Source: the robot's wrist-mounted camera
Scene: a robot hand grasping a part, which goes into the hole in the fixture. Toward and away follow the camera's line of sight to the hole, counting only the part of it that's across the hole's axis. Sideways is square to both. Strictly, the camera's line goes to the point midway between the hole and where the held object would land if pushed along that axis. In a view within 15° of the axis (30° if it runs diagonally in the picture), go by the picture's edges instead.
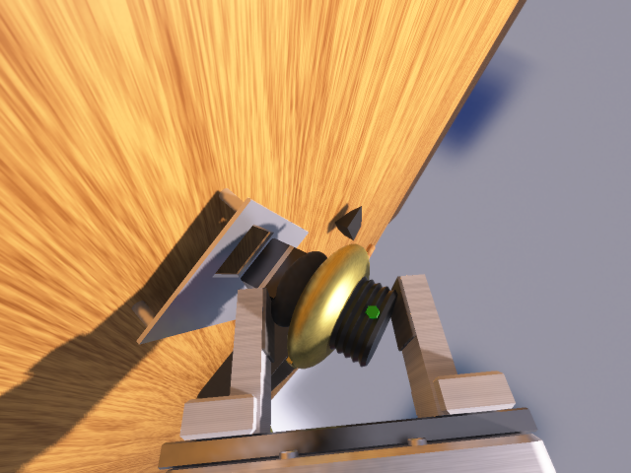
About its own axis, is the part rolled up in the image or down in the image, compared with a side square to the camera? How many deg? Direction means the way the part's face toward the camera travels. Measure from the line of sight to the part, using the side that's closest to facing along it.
up, 18°

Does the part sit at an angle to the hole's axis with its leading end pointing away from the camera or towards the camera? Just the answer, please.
away

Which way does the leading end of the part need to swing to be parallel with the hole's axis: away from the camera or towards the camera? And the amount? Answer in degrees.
towards, 11°

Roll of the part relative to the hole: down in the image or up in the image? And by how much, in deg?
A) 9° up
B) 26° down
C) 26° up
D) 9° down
C

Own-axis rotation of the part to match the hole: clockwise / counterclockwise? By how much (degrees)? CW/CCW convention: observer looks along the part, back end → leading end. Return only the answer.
counterclockwise, 26°

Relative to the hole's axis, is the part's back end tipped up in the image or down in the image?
up

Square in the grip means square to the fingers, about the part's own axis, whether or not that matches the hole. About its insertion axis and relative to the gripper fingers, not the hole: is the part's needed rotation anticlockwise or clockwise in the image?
clockwise

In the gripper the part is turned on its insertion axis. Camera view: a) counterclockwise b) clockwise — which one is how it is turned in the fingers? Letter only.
a

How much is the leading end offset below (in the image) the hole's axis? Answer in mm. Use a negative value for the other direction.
0
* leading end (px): (262, 267)
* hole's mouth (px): (245, 253)
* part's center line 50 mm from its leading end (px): (367, 321)
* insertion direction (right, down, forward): [-0.74, -0.61, 0.29]
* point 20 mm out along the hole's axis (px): (277, 282)
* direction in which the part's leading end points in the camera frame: [-0.84, -0.36, 0.40]
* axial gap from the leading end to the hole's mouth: 10 mm
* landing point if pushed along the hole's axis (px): (247, 253)
